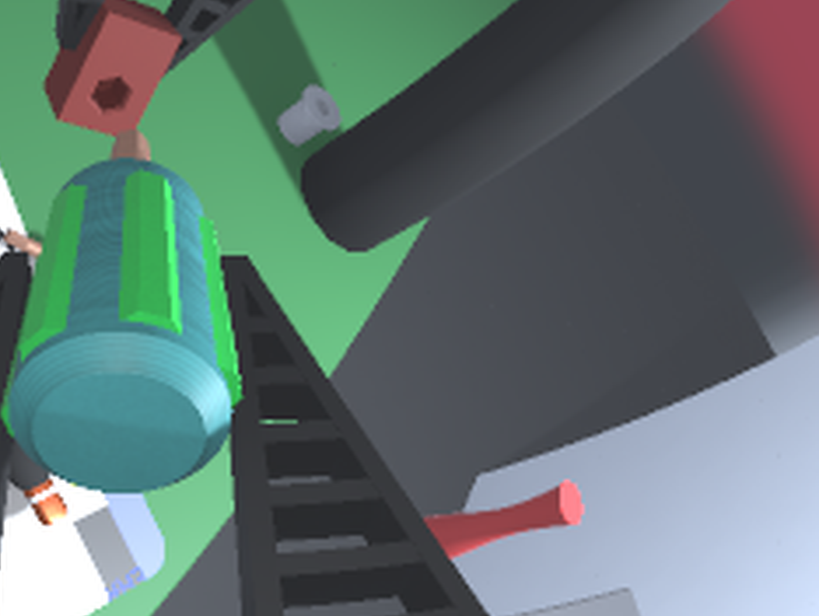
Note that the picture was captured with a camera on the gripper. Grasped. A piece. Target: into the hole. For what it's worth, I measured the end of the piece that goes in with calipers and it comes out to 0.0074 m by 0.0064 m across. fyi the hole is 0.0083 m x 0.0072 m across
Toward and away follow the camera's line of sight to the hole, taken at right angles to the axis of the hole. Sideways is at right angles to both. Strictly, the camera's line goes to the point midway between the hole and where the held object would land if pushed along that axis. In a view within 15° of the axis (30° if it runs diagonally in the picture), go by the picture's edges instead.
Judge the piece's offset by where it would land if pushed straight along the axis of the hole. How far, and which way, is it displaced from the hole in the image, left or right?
1.2 mm left
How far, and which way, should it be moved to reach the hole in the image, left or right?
1.2 mm right
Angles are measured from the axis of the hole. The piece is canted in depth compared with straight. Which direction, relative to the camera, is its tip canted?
Away from the camera
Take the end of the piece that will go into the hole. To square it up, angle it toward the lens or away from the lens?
Toward the lens
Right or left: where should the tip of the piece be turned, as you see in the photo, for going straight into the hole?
left
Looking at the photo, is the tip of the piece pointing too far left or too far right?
It's pointing too far right.
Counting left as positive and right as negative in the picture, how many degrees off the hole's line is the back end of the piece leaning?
11°
